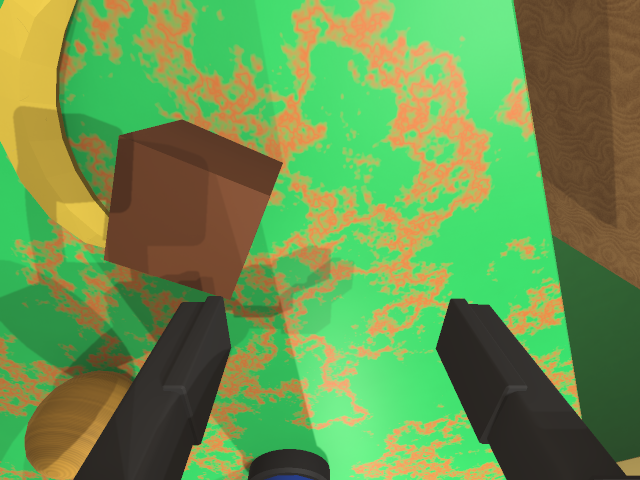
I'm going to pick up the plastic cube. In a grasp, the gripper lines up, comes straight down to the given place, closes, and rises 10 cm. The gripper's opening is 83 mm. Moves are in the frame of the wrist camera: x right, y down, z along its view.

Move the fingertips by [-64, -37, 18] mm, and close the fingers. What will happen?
It's held firmly, and lifts cleanly.
